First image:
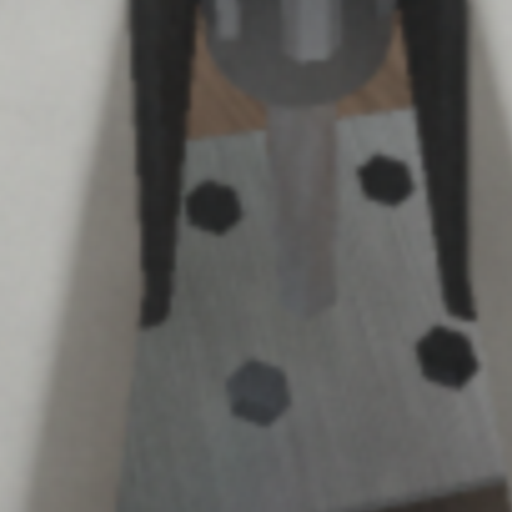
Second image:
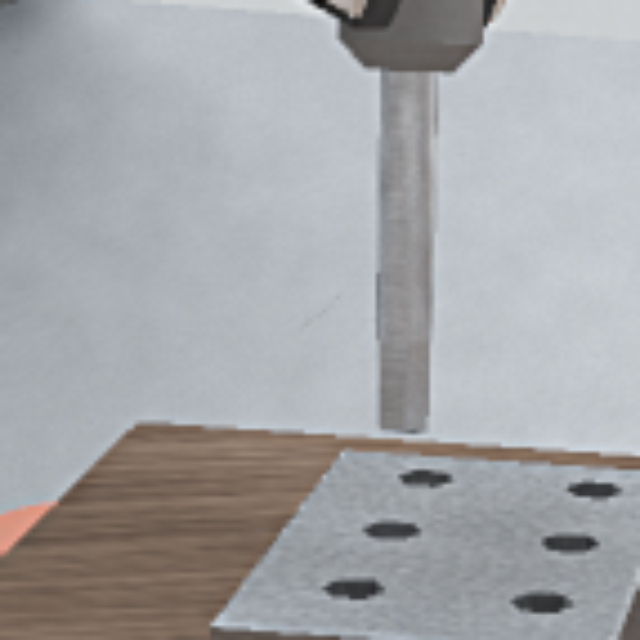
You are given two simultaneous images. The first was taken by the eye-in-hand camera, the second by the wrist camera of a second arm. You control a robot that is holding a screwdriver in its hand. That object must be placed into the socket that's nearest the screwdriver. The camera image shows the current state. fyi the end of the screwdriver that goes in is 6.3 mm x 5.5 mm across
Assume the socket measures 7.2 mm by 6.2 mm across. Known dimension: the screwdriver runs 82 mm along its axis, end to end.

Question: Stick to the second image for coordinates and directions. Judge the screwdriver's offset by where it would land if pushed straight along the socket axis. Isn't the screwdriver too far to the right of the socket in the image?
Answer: Yes
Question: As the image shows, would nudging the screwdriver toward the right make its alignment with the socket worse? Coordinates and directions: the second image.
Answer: Yes
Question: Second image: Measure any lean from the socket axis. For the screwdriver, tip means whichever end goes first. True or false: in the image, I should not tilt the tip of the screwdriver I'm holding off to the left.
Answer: True
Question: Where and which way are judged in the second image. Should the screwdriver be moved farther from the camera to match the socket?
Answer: Yes
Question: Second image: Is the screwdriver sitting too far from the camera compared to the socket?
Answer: No
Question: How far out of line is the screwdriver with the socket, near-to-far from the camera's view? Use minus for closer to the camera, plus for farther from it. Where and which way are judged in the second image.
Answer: -4 mm
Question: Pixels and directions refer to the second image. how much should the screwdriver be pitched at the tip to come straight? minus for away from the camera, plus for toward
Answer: -9°
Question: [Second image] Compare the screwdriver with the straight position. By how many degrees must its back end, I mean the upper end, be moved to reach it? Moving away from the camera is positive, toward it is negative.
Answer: -9°
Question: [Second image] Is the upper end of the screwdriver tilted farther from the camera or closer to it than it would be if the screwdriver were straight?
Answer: farther
